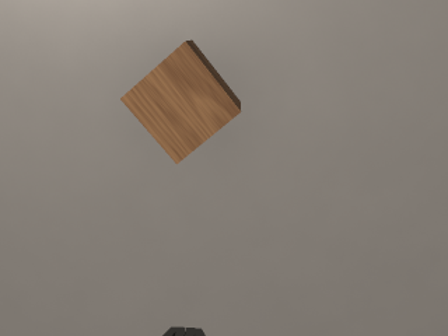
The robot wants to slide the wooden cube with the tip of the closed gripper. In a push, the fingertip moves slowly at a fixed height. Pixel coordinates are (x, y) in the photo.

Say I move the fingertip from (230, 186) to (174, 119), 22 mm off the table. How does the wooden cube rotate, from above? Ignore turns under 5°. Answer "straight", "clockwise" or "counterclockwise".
clockwise
